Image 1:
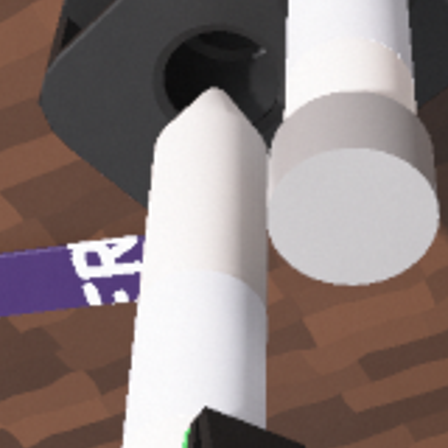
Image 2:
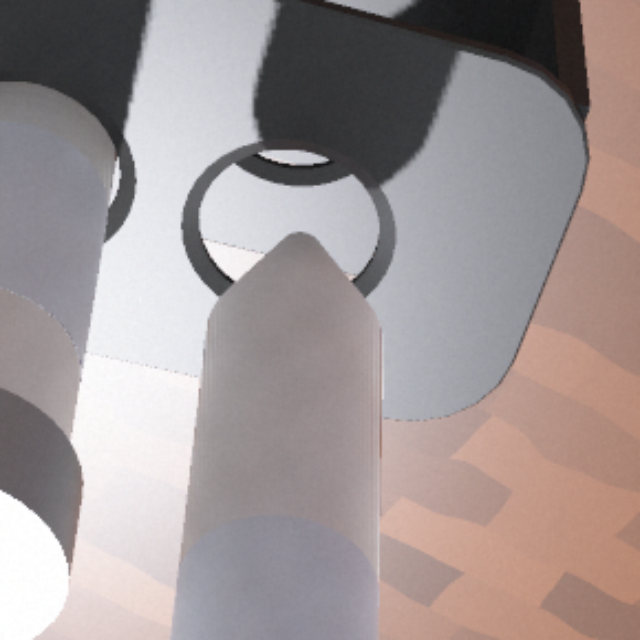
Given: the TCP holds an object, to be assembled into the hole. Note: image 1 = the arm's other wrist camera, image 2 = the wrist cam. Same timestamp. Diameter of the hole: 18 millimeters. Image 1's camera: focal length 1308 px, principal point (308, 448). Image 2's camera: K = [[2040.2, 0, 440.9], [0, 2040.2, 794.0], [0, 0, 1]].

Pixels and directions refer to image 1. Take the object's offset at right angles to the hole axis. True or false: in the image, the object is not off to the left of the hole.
False
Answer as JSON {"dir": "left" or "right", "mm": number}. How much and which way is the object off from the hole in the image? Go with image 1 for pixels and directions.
{"dir": "left", "mm": 1}
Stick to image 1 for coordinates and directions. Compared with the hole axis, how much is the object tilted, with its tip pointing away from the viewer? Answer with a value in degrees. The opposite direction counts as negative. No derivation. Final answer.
0
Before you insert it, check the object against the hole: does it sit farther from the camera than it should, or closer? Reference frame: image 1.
Farther
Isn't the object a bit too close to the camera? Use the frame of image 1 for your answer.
No
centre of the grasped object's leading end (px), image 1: (215, 100)
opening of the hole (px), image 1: (221, 86)
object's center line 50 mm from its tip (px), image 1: (201, 324)
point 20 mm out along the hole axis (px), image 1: (214, 164)
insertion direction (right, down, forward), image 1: [0.01, -0.75, 0.67]
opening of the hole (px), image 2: (288, 234)
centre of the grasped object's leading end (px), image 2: (300, 250)
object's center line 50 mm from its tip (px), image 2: (277, 601)
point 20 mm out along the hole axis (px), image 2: (280, 361)
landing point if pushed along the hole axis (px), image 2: (301, 236)
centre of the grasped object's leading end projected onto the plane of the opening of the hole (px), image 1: (216, 91)
